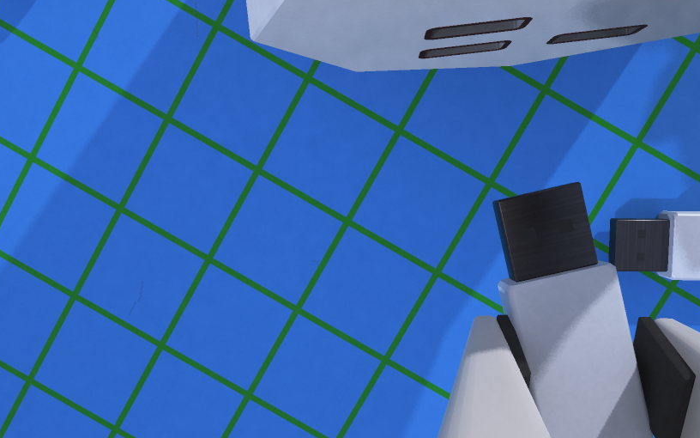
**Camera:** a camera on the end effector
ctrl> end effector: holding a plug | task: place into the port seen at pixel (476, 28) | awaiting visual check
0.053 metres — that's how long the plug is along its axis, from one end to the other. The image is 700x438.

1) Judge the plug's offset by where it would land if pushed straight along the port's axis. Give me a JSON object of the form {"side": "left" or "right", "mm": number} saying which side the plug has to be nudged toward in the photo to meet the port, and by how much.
{"side": "left", "mm": 6.2}
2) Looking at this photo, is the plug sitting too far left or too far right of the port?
It's sitting too far right.
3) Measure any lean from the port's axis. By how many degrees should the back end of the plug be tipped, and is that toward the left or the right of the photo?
8°, toward the left.
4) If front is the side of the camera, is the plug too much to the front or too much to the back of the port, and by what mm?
Too much to the back, 2.6 mm.
